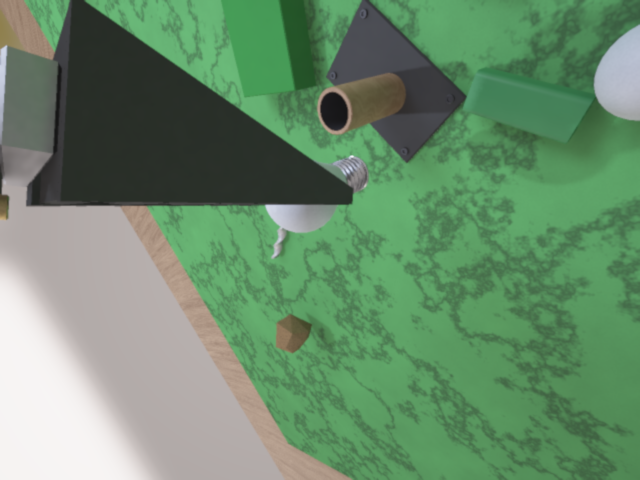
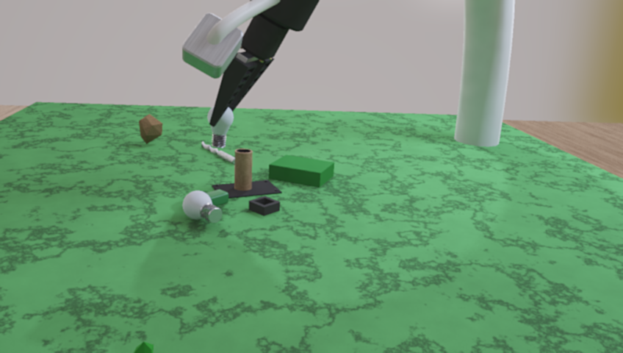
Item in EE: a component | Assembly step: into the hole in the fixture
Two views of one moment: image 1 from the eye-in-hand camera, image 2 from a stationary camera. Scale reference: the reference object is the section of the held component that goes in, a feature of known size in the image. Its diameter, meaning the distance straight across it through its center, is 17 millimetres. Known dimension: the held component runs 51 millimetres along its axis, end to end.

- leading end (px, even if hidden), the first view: [355, 173]
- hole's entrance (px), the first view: [333, 111]
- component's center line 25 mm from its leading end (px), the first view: [319, 188]
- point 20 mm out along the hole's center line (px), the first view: [304, 121]
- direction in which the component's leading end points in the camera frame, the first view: [0.70, -0.37, 0.61]
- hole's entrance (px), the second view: [243, 150]
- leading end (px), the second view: [218, 146]
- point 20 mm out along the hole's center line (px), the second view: [244, 134]
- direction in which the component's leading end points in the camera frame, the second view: [-0.12, 0.95, 0.30]
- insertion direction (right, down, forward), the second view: [-0.05, 0.95, 0.30]
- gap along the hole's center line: 4.5 mm
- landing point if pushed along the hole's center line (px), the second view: [218, 149]
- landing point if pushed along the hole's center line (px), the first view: [361, 170]
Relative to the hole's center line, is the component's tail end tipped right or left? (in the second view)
right
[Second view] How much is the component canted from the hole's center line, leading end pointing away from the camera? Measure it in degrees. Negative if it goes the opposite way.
1
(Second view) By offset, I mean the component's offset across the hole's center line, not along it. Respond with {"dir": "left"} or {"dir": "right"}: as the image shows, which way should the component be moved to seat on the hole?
{"dir": "right"}
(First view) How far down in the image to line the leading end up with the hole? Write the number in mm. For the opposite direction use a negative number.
-30.3
